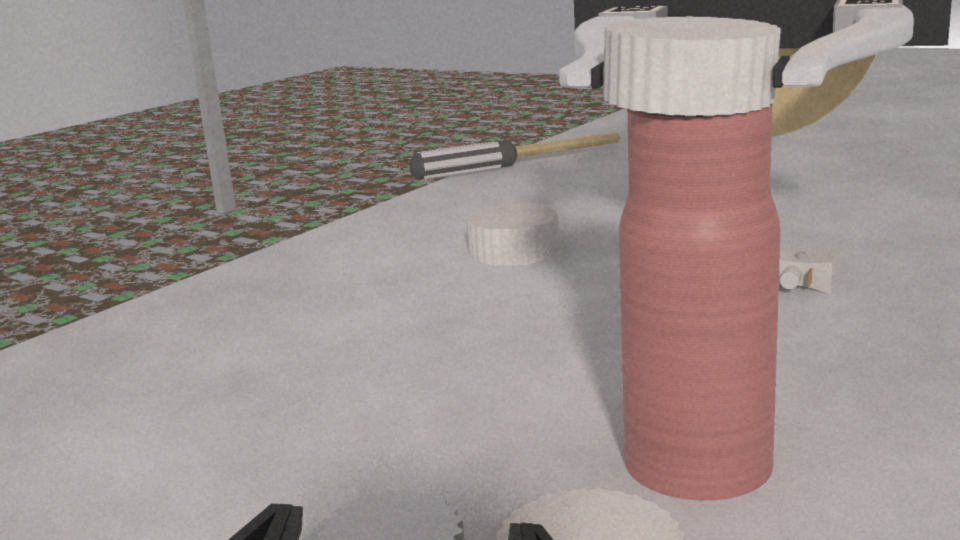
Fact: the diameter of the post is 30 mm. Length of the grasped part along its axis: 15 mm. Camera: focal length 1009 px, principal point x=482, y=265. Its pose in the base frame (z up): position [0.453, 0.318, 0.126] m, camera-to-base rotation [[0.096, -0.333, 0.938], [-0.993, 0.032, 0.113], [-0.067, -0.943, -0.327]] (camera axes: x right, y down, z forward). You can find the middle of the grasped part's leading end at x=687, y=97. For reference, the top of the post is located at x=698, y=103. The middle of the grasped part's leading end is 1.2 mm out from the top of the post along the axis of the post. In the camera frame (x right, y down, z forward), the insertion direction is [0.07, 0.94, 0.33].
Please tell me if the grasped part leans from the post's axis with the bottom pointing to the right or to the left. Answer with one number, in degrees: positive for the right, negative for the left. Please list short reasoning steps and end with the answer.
Bottom at x=687, y=97
10 mm back along its center line: x=690, y=49
If it were straight, that would be at x=687, y=49
The difference has a component of 2.8 px to the right
At about 4.9 px/mm, that's 2.8 / 4.9 = 0.6 mm
Its rear end leans asin(0.6 / 10) = 3° that way, so its bottom points to the left
Answer: -3

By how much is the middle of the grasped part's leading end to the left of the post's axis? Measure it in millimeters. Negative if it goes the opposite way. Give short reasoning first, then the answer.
Bottom at x=687, y=97, post at x=698, y=103
Gap along the axis ≈ 1.2 mm
Pushed straight on, it lands at x=687, y=103
Its miss has a component of 11.4 px to the left
Scale that way ≈ 4.83 px/mm
Offset = 11.4 / 4.83 = 2.4 mm
Answer: 2.4

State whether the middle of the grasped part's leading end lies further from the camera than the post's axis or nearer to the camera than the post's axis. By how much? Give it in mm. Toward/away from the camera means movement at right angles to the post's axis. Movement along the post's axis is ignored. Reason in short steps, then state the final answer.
Bottom at x=687, y=97, post at x=698, y=103
Gap along the axis ≈ 1.2 mm
Pushed straight on, it lands at x=687, y=103
Its miss has a component of 0.6 px further from the camera
Scale that way ≈ 0.88 px/mm
Offset = 0.6 / 0.88 = 0.7 mm
Answer: 0.7 mm further

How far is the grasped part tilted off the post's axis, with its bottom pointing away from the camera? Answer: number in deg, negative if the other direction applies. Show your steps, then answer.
If it were straight, the grasped part would be seen about 80° from end-on
It's seen about 79° from end-on
Its rear end leans 80 - 79 = 1° nearer to the camera, so its bottom points further from the camera
Answer: 1

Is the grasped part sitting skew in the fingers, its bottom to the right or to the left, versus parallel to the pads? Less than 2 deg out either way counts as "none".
left

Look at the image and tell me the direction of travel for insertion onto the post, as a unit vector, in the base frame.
[0.00, 0.00, -1.00]

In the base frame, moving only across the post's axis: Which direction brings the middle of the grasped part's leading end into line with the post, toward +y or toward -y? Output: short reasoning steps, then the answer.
Move to the right ≈ 2.4 mm, along [-0.10, -1.00, 0.00]
Move further from the camera ≈ -0.7 mm, along [1.00, -0.10, 0.00]
y: 2.4 × -1.0 + -0.7 × -0.1 = -2.3 mm
Answer: -y

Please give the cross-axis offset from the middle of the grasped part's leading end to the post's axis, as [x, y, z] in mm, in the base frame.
[-0.9, -2.3, 0.0]

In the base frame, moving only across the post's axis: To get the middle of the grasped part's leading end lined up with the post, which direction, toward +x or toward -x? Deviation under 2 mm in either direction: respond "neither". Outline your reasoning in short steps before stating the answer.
Move to the right ≈ 2.4 mm, along [-0.10, -1.00, 0.00]
Move further from the camera ≈ -0.7 mm, along [1.00, -0.10, 0.00]
x: 2.4 × -0.1 + -0.7 × 1.0 = -0.9 mm
Answer: neither

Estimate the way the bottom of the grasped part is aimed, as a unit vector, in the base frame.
[0.03, 0.05, -1.00]

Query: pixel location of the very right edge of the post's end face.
x=769, y=101

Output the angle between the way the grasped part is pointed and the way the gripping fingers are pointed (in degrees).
91

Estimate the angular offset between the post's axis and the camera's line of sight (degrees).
79

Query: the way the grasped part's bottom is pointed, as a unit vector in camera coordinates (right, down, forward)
[0.02, 0.93, 0.36]

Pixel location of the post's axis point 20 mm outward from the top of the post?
x=699, y=6

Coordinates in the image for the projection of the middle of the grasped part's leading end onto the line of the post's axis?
x=698, y=97
